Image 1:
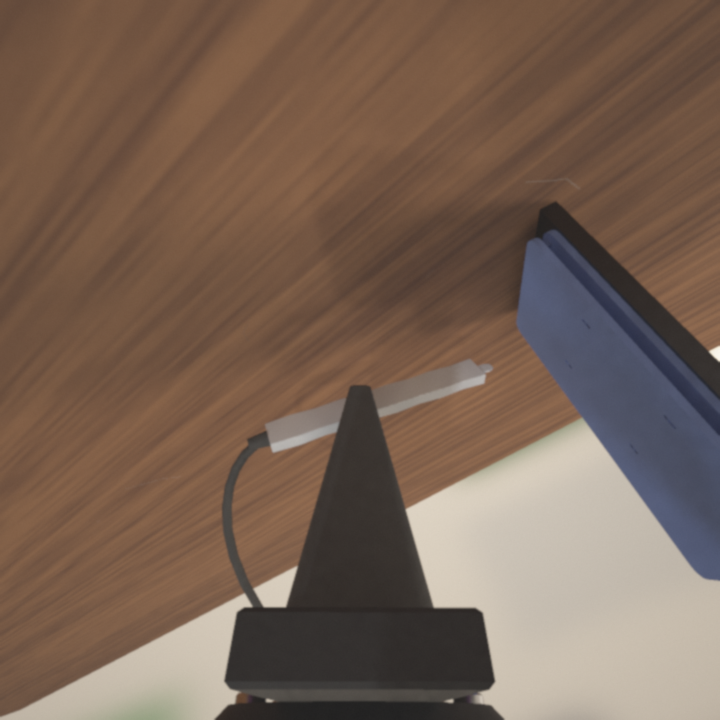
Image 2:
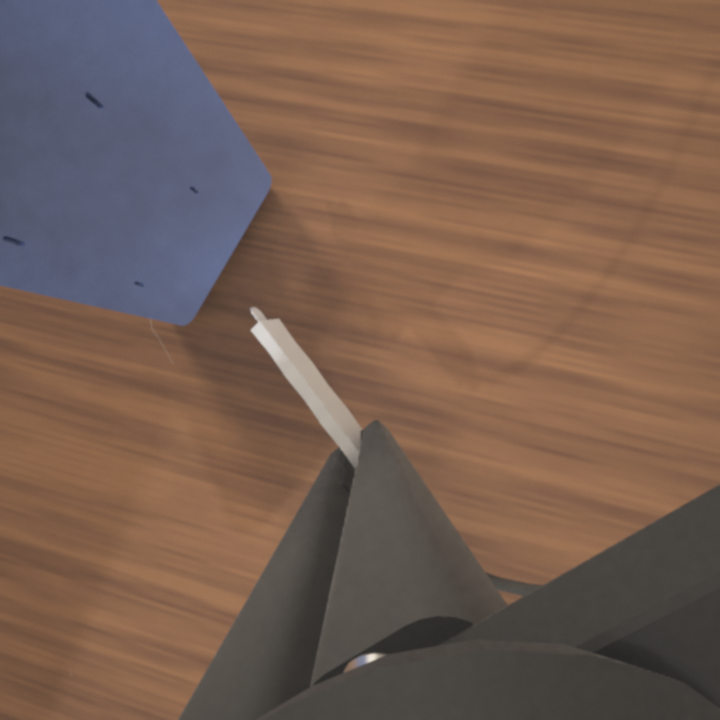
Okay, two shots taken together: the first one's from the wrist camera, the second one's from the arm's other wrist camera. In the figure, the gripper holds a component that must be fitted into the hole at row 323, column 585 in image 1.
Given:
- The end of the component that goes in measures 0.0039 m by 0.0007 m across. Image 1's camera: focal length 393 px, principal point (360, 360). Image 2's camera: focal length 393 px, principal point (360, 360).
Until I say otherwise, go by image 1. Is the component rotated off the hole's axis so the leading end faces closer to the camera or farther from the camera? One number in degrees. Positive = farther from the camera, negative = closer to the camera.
20
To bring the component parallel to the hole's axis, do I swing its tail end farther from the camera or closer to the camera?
Farther
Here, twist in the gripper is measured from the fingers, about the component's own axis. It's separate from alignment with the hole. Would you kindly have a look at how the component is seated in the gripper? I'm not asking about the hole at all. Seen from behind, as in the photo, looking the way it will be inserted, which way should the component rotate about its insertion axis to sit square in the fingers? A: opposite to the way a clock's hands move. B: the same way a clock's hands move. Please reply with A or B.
B
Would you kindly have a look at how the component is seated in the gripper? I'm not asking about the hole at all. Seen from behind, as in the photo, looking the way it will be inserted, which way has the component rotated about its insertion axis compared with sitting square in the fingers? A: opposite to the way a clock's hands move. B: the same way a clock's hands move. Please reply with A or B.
A
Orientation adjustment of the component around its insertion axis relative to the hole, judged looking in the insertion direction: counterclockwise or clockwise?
clockwise
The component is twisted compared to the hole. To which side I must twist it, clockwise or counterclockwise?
Clockwise
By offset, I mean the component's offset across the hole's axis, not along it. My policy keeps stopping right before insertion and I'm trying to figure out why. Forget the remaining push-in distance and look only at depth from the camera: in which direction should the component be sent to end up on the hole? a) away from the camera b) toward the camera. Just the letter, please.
b
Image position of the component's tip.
(491, 366)
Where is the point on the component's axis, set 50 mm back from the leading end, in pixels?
(356, 409)
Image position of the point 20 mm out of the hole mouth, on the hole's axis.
(526, 351)
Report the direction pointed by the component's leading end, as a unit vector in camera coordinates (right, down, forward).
[0.93, -0.27, 0.25]
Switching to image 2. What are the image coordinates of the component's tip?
(253, 308)
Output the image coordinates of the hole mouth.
(139, 284)
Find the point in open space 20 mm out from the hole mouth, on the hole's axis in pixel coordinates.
(198, 321)
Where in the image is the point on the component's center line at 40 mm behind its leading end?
(339, 423)
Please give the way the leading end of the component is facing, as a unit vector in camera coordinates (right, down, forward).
[-0.61, -0.78, 0.11]
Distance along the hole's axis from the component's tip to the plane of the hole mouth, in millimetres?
29.3 mm
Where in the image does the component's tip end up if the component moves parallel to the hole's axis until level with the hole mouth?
(168, 256)
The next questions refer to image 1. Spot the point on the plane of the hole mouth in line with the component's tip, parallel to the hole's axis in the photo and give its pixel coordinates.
(570, 328)
